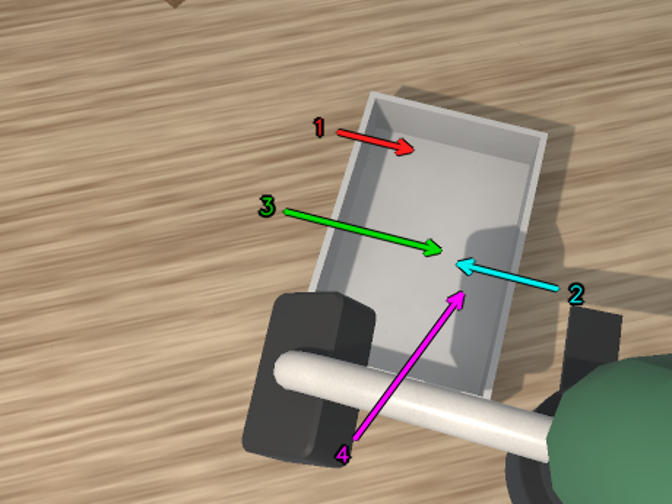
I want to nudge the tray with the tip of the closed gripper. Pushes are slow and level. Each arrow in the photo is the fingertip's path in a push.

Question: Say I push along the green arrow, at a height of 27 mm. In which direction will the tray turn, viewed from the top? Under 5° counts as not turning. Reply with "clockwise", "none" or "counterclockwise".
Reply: none
